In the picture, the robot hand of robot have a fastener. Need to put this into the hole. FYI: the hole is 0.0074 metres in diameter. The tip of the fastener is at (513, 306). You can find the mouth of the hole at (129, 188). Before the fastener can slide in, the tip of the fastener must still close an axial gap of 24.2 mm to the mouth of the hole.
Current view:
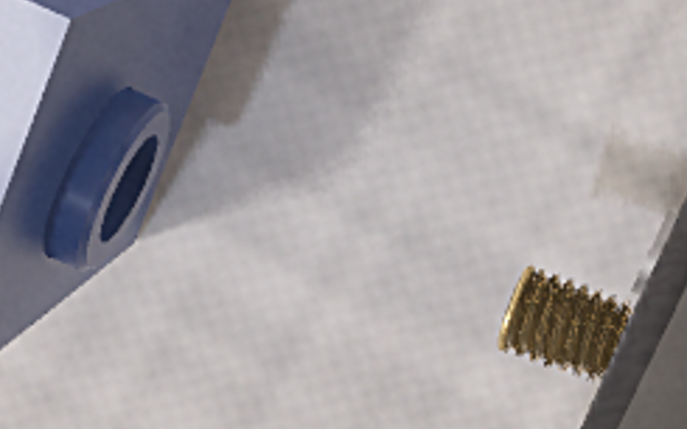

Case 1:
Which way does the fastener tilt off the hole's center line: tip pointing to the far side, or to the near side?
Far side
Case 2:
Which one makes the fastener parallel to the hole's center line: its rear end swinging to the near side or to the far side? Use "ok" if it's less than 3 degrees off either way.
Far side
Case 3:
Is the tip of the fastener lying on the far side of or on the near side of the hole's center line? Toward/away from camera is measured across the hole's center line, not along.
Near side
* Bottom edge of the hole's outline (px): (102, 243)
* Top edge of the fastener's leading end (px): (529, 263)
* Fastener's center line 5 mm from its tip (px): (588, 333)
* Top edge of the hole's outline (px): (155, 135)
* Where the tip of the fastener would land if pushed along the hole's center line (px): (145, 145)
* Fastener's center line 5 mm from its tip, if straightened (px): (586, 338)
